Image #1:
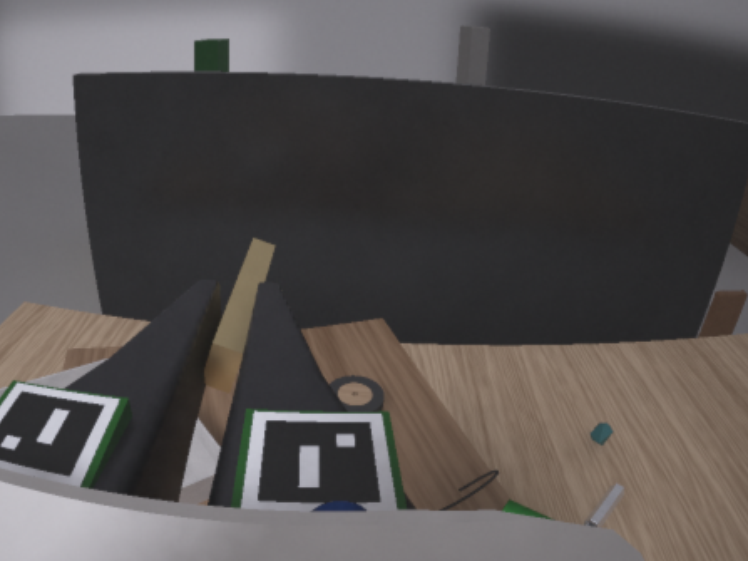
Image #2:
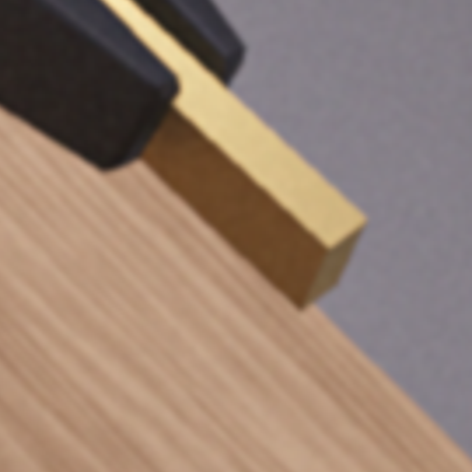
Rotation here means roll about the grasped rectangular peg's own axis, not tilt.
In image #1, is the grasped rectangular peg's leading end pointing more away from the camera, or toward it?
Away
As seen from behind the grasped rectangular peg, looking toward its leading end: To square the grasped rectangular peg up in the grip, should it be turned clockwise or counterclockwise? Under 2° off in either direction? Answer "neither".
Counterclockwise
